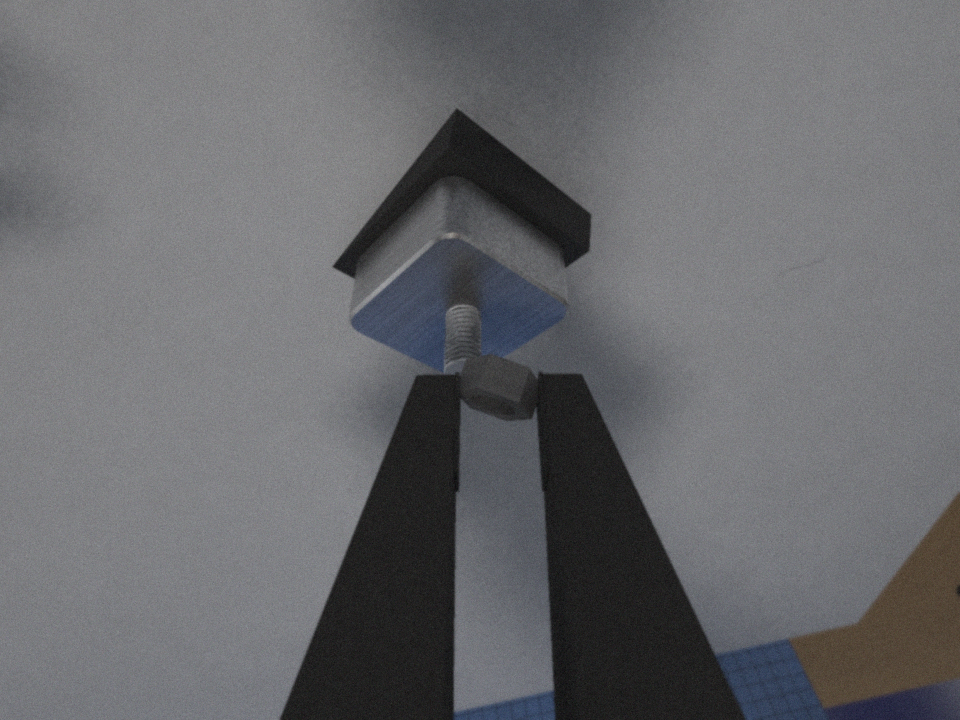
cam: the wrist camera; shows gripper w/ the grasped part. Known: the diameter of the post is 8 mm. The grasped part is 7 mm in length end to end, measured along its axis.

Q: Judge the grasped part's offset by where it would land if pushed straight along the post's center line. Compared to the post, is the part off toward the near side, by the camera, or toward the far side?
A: Toward the near side, 10.7 mm.

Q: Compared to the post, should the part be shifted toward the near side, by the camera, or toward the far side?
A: Toward the far side, 10.7 mm.

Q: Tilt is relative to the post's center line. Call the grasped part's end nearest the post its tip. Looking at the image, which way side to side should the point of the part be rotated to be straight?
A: Left

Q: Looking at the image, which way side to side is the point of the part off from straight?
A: Right

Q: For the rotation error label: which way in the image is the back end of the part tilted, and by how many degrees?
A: Left, 18.8°

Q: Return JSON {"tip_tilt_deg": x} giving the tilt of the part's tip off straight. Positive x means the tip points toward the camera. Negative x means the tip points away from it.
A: {"tip_tilt_deg": 13.0}

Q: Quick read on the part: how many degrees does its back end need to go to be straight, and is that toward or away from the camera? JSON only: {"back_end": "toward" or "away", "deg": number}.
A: {"back_end": "toward", "deg": 13.0}

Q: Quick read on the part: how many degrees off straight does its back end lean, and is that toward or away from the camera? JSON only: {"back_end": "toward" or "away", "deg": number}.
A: {"back_end": "away", "deg": 13.0}

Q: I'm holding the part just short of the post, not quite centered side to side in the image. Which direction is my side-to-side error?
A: Rightward.

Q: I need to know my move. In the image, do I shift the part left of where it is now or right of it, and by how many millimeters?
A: Left of it, 8.1 mm
